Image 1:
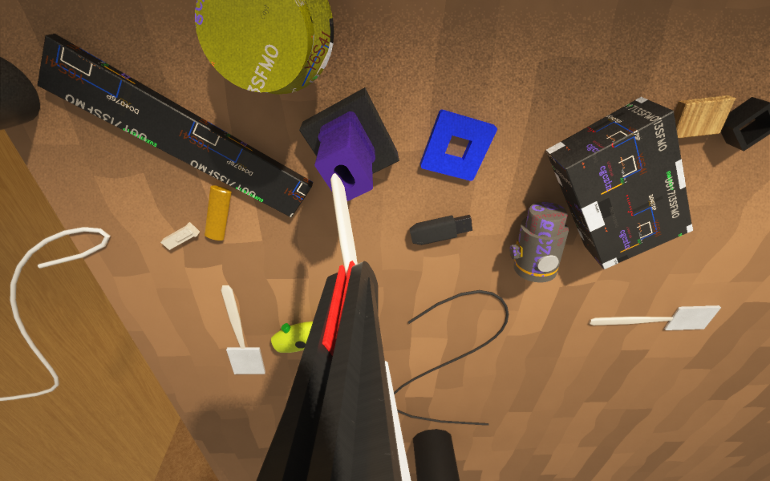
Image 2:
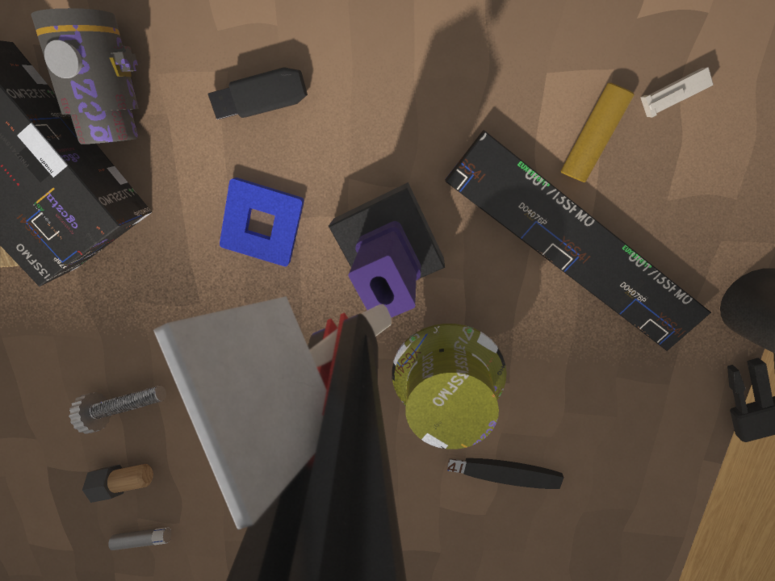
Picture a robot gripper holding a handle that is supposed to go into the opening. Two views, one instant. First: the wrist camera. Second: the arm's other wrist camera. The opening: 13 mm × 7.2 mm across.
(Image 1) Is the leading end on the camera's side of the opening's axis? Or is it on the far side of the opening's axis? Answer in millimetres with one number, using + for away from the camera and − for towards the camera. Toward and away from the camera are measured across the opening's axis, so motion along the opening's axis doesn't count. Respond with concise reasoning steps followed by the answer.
Image 1: leading end at (336, 177), opening at (344, 176)
Image 2: leading end at (386, 313), opening at (382, 290)
Let g be the gap along the axis, d the offset away from image 1's camera, and s the offset to the right in image 1
s ≈ -3.6 mm
In image 1 it looks 0.8 mm out along the axis: 0.44 g + 0.9 d + 0.02 s = 0.8
In image 2 it looks 8.3 mm out along the axis: 0.39 g - 0.92 d + 0.02 s = 8.3
Solving: g = 11.0 mm, d = -4.4 mm
So: -4.4

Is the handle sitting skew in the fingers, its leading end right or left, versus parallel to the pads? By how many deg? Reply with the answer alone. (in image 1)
0 deg

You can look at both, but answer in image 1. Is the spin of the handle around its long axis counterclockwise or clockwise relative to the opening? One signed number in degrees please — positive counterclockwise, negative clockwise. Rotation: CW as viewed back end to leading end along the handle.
0

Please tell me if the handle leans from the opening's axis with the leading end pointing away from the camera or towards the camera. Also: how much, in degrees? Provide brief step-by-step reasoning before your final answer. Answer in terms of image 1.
If it were straight, the handle would be seen about 27° from end-on
It's seen about 43° from end-on
Its back end leans 43 - 27 = 16° away from the camera, so its leading end points towards the camera
So: towards, 16 deg

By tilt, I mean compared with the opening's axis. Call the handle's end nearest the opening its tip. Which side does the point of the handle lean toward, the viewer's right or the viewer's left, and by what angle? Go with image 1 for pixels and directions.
The viewer's left, 11°

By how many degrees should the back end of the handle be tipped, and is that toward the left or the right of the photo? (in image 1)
11°, toward the left.

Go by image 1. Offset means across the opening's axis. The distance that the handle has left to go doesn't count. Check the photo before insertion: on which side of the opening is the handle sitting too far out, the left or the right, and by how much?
The left, 3.6 mm

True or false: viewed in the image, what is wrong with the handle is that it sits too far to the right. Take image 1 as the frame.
False
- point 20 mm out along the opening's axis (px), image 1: (342, 197)
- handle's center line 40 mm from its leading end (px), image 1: (348, 250)
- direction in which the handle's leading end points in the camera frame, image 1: [-0.19, -0.79, 0.58]
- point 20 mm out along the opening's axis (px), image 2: (377, 311)
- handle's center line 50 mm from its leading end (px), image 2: (348, 337)
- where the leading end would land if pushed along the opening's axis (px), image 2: (388, 302)
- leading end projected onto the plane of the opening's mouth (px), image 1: (338, 167)

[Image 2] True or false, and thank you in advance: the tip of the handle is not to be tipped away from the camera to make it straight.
True
